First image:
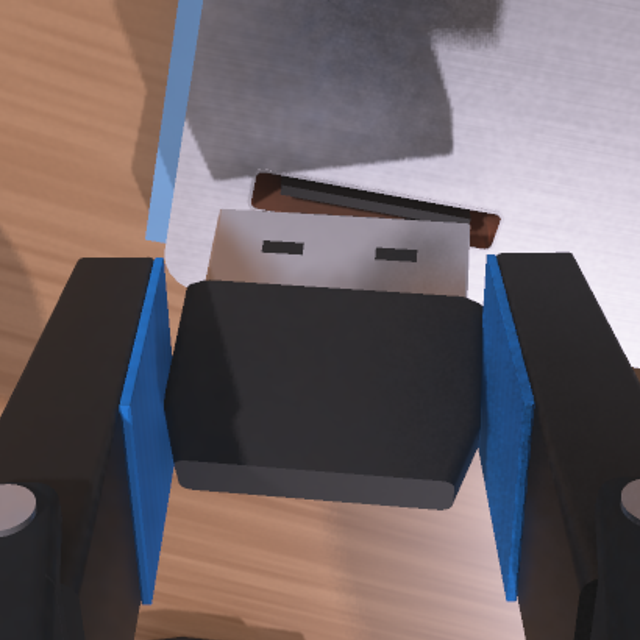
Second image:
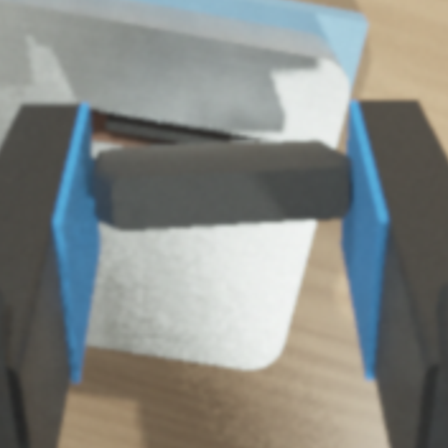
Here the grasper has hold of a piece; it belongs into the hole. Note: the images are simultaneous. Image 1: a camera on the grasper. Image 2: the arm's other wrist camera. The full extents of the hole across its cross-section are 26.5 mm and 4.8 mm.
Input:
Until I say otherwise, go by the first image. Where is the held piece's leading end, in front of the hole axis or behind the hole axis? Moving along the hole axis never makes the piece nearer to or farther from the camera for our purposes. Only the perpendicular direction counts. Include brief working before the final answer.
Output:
The first image: leading end at (343, 226), hole at (375, 211)
The second image: leading end at (204, 157), hole at (179, 140)
Let g be the gap along the axis, d the offset away from the first image's camera, and s the offset to the right in the first image
s ≈ -3.4 mm
In the first image it looks 1.5 mm out along the axis: 0.57 g + 0.82 d + 0.02 s = 1.5
In the second image it looks 2.4 mm out along the axis: 0.39 g - 0.92 d + 0.04 s = 2.4
Solving: g = 4.2 mm, d = -1.0 mm
So: In front
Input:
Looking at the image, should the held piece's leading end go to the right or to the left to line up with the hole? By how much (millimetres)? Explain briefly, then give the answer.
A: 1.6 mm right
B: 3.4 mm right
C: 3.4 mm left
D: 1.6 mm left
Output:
Leading end at (343, 226), hole at (375, 211)
Gap along the axis ≈ 4.1 mm
Pushed straight in, it lands at (344, 203)
Its miss has a component of 31.6 px to the left
Scale that way ≈ 9.41 px/mm
Offset = 31.6 / 9.41 = 3.4 mm
So: B
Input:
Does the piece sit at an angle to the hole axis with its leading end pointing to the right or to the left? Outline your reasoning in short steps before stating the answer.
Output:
Leading end at (343, 226)
20 mm back along its center line: (324, 392)
If it were straight, that would be at (341, 355)
The difference has a component of 18.1 px to the left
At about 10.86 px/mm, that's 18.1 / 10.86 = 1.7 mm
Its tail end leans asin(1.7 / 20) = 5° that way, so its leading end points to the right
So: Right
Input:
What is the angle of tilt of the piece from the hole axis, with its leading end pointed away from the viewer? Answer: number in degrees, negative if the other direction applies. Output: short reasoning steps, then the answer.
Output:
If it were straight, the piece would be seen about 36° from end-on
It's seen about 52° from end-on
Its tail end leans 52 - 36 = 16° away from the viewer, so its leading end points toward the viewer
So: -16
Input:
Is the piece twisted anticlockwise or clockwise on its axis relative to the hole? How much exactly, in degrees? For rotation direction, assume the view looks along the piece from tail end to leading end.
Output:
Anticlockwise, 12 deg
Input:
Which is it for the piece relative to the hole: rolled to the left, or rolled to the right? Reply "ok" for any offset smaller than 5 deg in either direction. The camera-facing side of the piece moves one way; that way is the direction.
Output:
Left
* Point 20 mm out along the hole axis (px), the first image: (378, 333)
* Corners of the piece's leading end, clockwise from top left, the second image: (107, 147), (298, 138), (299, 168), (108, 177)
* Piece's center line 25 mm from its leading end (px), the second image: (226, 191)
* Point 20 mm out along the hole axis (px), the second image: (178, 206)
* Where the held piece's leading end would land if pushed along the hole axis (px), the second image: (204, 145)
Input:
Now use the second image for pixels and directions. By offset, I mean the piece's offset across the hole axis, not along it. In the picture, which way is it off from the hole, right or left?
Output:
right
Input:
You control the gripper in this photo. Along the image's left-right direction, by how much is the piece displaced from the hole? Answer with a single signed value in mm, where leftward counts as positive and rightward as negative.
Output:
-3.4 mm
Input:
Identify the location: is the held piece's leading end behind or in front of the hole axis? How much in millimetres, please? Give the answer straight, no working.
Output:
Behind, 0.9 mm
